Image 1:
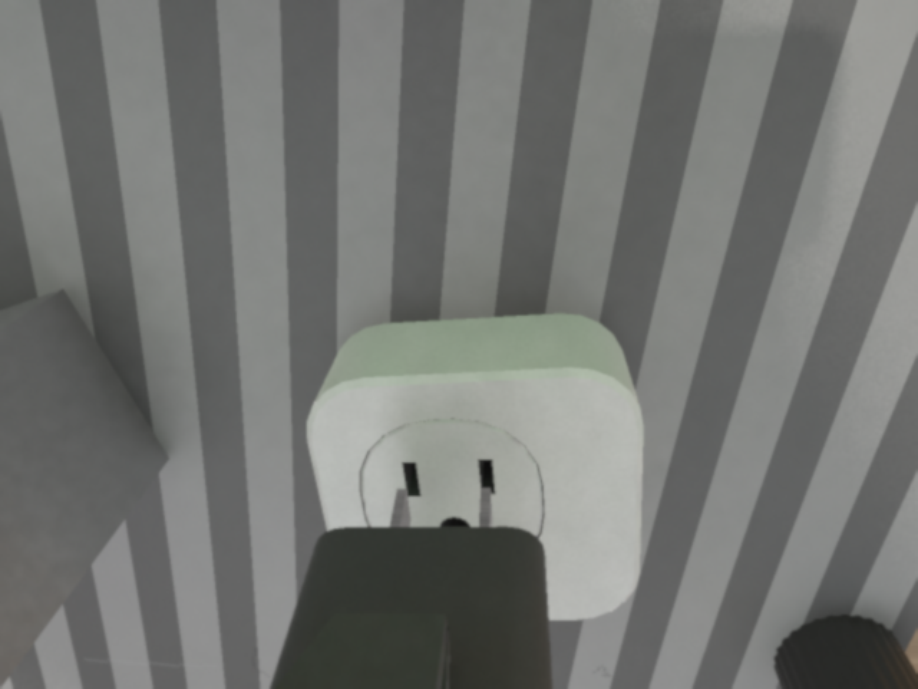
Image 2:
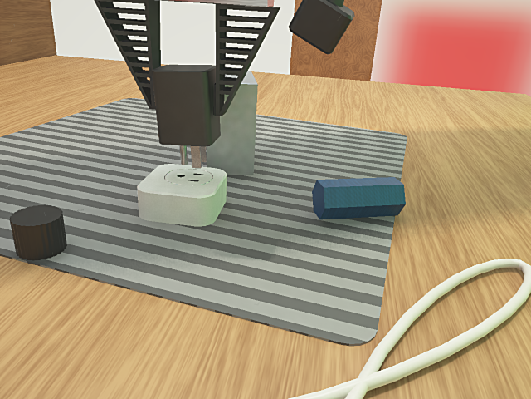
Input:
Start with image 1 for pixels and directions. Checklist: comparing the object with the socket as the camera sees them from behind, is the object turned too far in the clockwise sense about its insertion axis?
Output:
Yes
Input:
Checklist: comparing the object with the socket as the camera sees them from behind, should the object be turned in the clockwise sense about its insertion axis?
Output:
No
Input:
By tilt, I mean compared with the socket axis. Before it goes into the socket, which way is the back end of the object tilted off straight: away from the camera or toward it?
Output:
The back end is tilted 4° away from the camera.
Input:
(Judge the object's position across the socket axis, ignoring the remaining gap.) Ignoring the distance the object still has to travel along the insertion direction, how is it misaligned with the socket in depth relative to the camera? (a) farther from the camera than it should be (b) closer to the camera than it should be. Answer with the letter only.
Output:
b
